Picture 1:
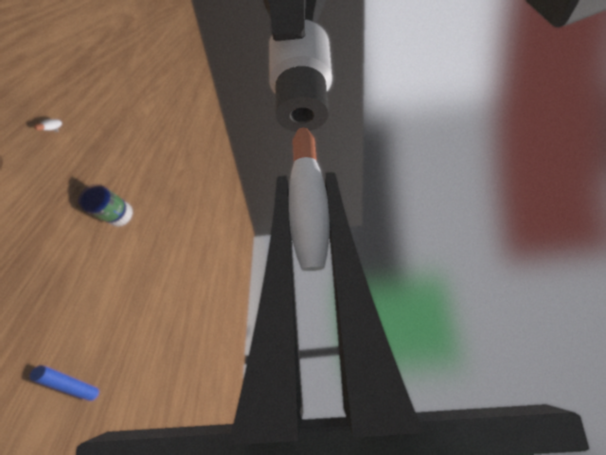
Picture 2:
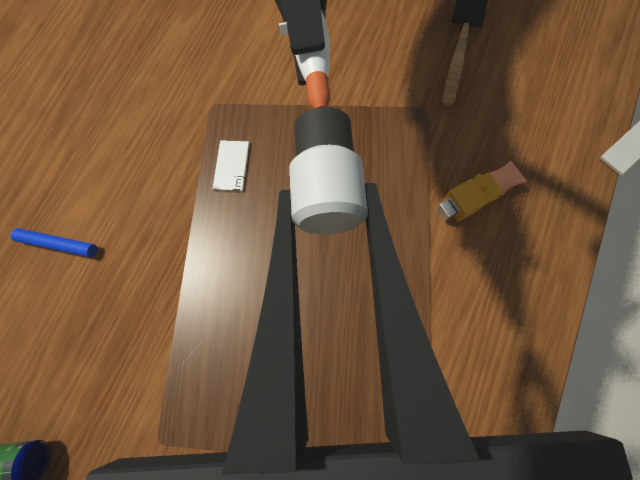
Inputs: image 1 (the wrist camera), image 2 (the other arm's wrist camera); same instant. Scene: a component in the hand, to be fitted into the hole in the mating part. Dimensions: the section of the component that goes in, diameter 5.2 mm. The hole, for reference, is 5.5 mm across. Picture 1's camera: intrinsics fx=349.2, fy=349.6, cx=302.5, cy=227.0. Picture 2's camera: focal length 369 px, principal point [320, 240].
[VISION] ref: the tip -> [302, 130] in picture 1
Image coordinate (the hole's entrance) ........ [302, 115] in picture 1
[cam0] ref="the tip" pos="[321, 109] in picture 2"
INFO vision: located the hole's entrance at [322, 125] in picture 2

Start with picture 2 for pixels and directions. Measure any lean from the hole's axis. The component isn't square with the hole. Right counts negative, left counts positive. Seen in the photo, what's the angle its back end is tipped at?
3°

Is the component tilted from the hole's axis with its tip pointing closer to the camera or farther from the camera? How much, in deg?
1° farther

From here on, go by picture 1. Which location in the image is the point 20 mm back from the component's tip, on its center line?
[308, 208]

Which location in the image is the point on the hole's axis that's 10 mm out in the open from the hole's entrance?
[303, 150]

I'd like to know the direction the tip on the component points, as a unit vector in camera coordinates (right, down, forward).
[-0.06, -0.95, 0.31]

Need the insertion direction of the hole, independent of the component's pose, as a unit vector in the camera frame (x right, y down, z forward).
[-0.04, -0.93, 0.36]

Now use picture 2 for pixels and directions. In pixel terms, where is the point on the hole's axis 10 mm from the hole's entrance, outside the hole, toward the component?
[319, 89]

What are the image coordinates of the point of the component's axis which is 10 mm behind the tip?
[316, 74]

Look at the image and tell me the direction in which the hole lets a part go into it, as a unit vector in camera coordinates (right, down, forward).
[0.06, 0.95, -0.31]

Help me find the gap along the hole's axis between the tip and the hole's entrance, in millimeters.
4.3

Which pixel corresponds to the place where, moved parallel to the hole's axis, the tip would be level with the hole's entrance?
[322, 125]

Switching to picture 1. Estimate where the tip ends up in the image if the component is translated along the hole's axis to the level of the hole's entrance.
[302, 115]
